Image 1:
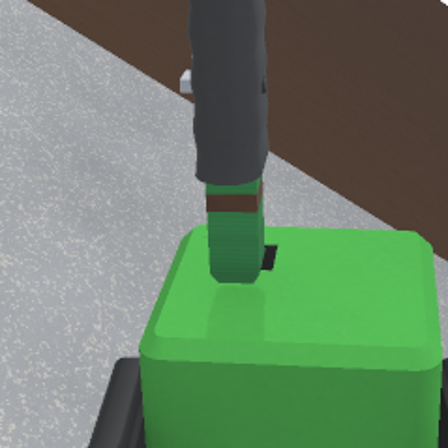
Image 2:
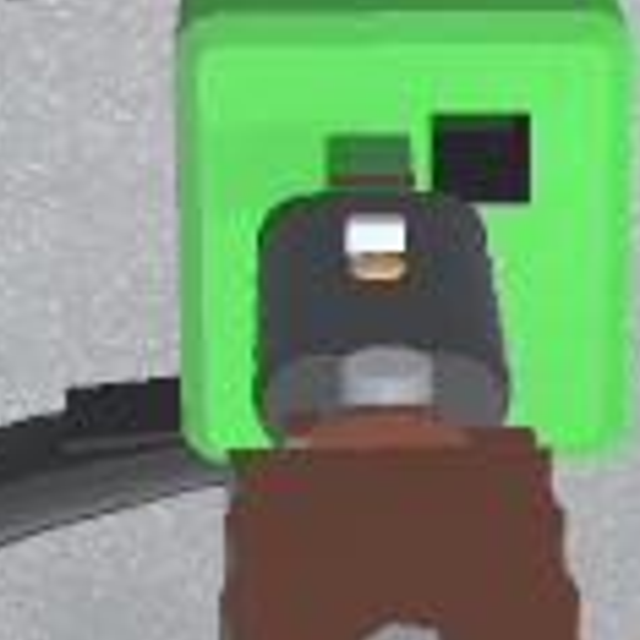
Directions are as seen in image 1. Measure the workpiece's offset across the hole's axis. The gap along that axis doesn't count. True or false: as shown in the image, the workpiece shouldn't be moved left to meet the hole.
True
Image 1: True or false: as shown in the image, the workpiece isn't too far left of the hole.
False
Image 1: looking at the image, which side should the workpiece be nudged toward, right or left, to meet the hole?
right
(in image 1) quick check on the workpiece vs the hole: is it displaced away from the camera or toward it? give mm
toward the camera, 7.2 mm
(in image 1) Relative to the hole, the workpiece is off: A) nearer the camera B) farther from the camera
A
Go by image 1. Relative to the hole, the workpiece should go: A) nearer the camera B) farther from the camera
B
